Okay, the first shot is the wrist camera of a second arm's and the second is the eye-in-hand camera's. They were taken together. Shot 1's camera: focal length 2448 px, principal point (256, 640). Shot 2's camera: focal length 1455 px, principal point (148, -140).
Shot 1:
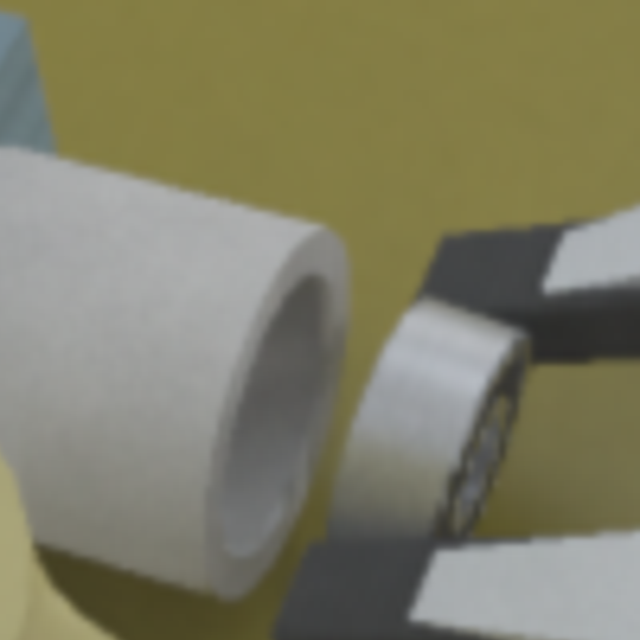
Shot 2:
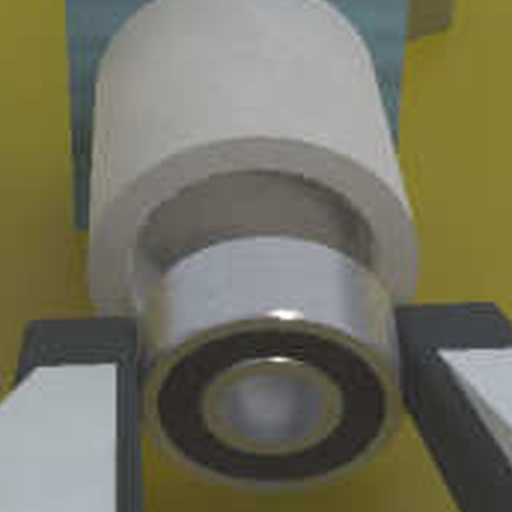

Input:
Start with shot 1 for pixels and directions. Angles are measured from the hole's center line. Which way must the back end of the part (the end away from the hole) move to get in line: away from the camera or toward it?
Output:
Toward it
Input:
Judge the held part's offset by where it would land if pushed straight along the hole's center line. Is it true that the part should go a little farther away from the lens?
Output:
Yes
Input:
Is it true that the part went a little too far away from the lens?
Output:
No
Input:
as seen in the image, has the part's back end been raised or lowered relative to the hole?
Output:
it's been lowered.
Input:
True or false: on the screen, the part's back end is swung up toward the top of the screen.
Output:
False
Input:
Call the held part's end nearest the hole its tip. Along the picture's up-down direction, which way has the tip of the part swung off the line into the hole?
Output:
Upward
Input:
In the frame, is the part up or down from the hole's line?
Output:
It's up from the line in the frame.
